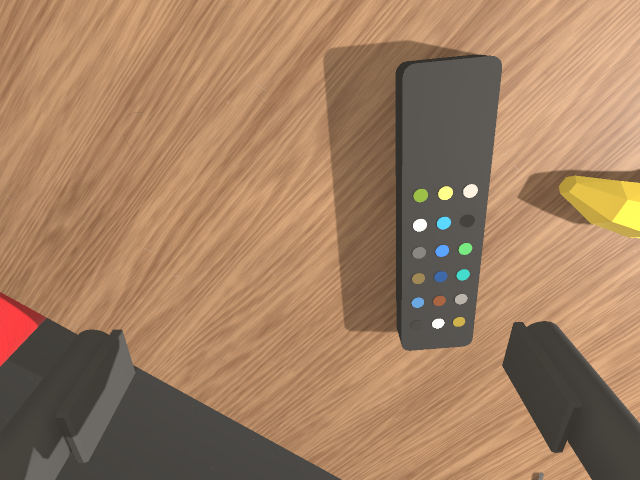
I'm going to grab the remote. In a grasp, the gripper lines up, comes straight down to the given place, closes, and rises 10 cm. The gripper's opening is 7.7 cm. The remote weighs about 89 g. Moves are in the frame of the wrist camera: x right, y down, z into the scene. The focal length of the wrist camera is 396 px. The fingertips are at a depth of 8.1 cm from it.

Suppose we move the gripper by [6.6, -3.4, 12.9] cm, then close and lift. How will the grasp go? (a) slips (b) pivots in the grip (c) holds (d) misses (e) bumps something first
c
